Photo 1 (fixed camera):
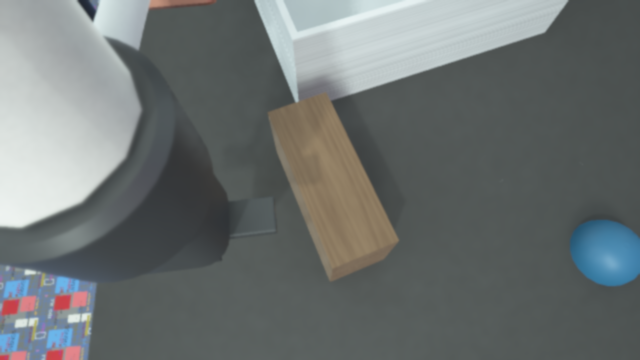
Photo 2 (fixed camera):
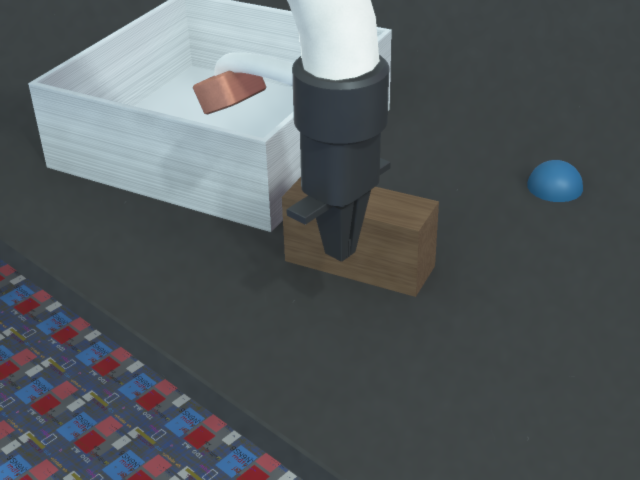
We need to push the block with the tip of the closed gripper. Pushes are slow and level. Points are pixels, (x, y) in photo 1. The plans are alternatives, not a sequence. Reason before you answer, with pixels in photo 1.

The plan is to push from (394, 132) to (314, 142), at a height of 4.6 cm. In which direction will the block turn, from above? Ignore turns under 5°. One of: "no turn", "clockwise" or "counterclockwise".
Center of mass: (328, 189)
Looking along the push, its line passes 3.1 cm right of the center of mass.
Pushing on the right turns it counterclockwise.
Answer: counterclockwise

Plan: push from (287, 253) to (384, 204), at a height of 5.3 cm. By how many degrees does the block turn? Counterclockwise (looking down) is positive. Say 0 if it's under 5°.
Center of mass: (328, 189)
Looking along the push, its line passes 3.3 cm right of the center of mass.
Pushing on the right turns it counterclockwise.
Answer: 46

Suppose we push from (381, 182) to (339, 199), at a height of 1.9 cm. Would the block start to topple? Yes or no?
Center of mass: (328, 189)
The push is 1.9 cm up, and the edge of the base is 2.2 cm past the center of mass.
Tipping takes table friction over about 1.2, and most tables have less.
Answer: No

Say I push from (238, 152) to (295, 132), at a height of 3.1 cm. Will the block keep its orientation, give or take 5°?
Center of mass: (328, 189)
Looking along the push, its line passes 5.2 cm left of the center of mass.
Pushing on the left turns it clockwise.
Answer: No.

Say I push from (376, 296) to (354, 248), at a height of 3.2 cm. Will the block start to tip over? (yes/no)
Center of mass: (328, 189)
The push is 3.2 cm up, and the edge of the base is 5.7 cm past the center of mass.
Tipping takes table friction over about 1.8, and most tables have less.
Answer: no

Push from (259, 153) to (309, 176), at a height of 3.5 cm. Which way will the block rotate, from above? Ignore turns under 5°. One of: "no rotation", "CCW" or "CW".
Center of mass: (328, 189)
Looking along the push, its line passes 0.1 cm left of the center of mass.
The fingertip meets that side 49° from head-on, so it slides along it, and the force ends up left of the center of mass.
That turns it clockwise.
Answer: CW
